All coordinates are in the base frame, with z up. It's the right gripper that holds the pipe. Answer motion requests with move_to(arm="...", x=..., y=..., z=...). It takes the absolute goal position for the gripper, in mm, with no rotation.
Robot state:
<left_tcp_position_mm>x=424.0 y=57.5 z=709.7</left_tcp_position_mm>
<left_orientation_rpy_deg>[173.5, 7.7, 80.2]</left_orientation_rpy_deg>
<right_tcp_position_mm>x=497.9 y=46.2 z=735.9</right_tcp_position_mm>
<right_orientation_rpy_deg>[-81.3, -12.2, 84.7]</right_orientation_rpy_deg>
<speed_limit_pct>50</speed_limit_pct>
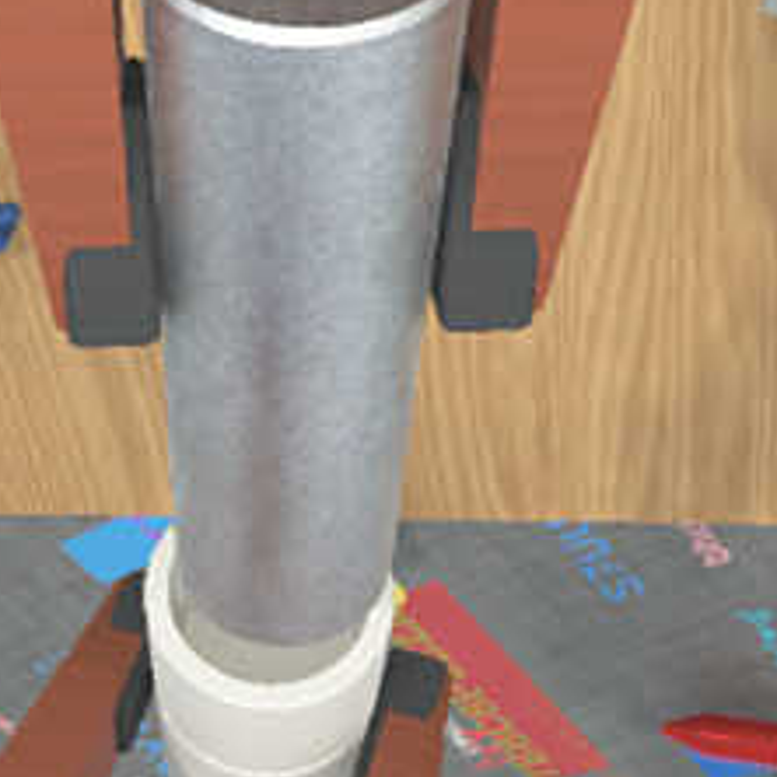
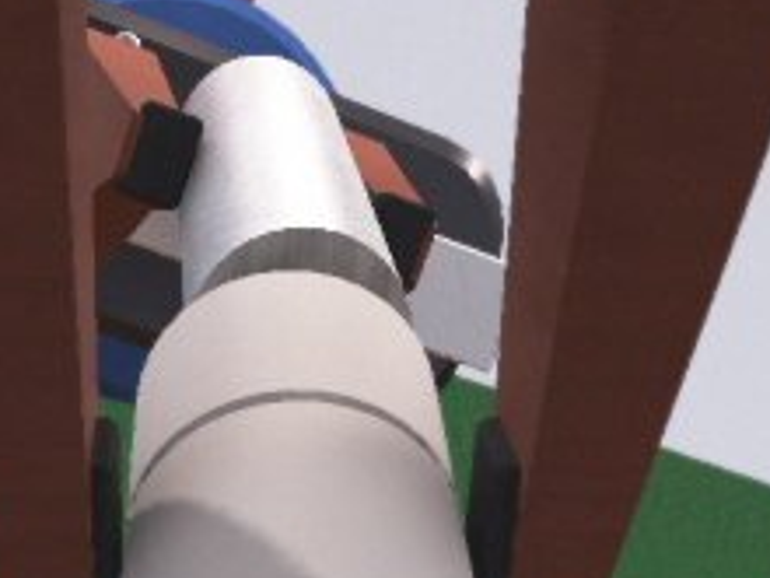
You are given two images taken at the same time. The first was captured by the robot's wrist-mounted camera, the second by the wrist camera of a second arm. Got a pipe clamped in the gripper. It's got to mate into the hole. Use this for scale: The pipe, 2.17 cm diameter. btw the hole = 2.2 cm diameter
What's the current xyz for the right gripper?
x=497.9 y=46.2 z=735.9
